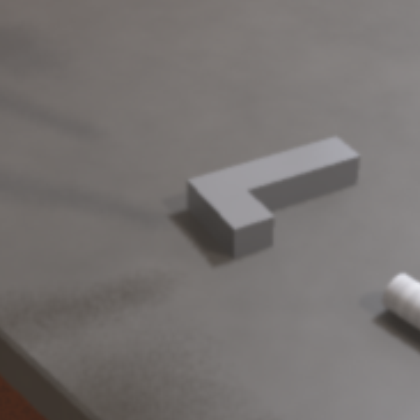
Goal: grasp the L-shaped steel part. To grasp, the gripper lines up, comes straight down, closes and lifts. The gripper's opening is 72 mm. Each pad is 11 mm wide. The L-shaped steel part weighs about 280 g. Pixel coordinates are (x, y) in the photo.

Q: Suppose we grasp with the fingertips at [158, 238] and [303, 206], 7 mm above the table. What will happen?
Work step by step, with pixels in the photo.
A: Way in: clear.
The fingers overlap it by 9 mm from their tips.
Width at the pads: 21 mm
Once gripped, the pads press on it about 5° from head-on.
Weight: about 280 g
Center of mass: [267, 191], 28 mm horizontally from the middle of where it's gripped
The pads can hold that.
Answer: It's held firmly, and lifts cleanly.
